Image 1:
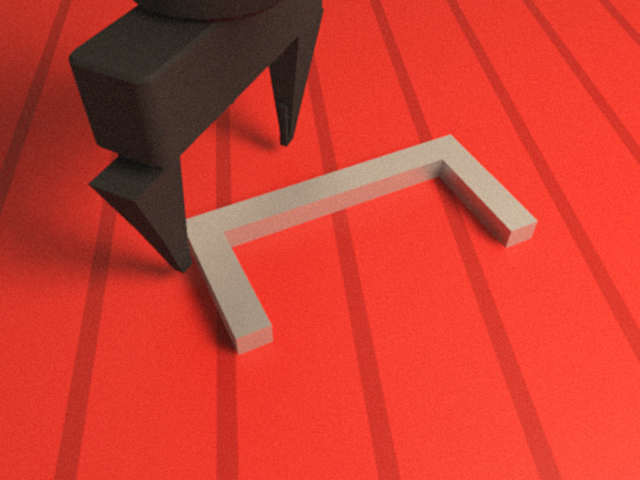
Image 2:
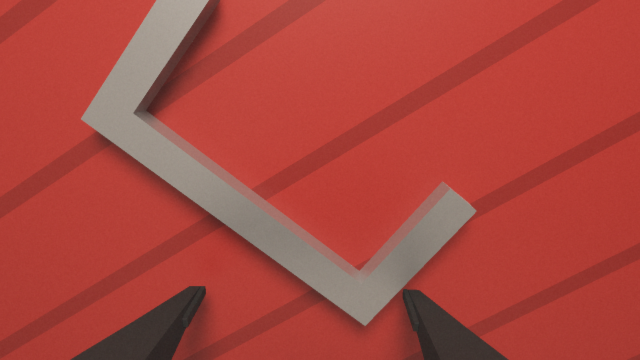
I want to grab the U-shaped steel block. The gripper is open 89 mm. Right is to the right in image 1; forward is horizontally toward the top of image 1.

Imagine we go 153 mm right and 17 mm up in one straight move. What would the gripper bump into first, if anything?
The U-shaped steel block
